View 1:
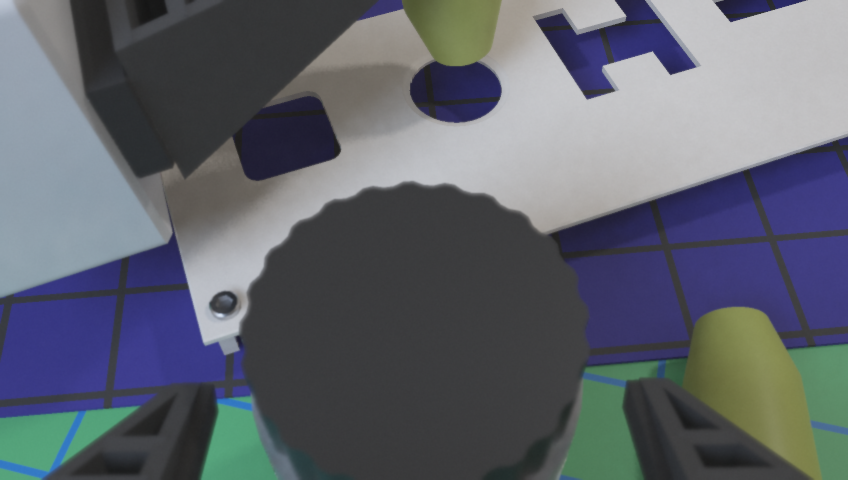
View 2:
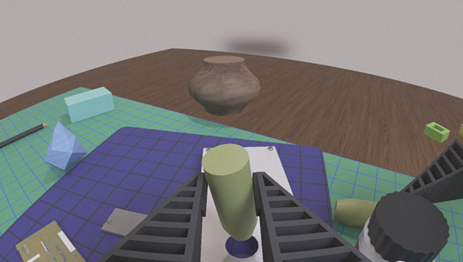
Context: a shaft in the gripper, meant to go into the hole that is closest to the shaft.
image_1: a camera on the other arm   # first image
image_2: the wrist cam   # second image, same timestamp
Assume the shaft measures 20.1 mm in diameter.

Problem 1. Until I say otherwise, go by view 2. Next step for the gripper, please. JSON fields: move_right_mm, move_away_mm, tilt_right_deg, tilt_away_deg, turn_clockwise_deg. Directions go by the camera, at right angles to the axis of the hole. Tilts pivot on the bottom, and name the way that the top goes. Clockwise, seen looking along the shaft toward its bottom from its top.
{"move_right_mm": 0.3, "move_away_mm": -1.1, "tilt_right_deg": 9, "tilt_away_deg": 8, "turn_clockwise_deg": 0}
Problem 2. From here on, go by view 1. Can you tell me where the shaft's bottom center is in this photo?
(461, 46)
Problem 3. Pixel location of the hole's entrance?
(455, 85)
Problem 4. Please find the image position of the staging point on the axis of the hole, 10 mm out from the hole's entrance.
(456, 51)
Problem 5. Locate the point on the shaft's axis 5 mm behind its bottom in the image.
(457, 26)
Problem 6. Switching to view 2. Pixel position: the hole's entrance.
(242, 244)
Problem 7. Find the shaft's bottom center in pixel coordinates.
(242, 231)
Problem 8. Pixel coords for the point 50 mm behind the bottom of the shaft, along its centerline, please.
(227, 169)
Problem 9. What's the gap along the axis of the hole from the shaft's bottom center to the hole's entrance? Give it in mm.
11.1 mm
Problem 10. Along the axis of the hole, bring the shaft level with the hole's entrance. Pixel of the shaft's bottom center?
(241, 242)
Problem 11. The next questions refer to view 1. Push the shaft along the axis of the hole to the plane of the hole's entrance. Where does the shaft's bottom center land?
(460, 83)
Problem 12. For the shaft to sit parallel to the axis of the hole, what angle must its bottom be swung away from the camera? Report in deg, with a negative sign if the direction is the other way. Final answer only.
6
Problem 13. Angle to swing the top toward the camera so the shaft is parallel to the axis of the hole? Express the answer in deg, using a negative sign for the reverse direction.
6
